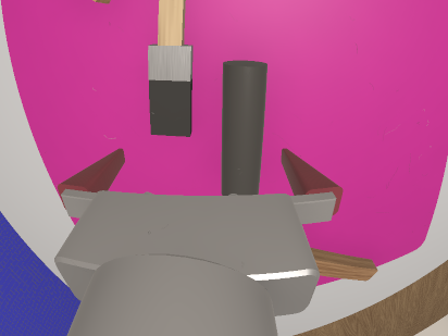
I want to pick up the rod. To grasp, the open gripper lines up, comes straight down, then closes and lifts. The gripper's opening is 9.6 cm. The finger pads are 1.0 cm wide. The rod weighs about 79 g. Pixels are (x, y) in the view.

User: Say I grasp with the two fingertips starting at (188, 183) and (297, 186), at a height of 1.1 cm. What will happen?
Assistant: It's held firmly, and lifts cleanly.
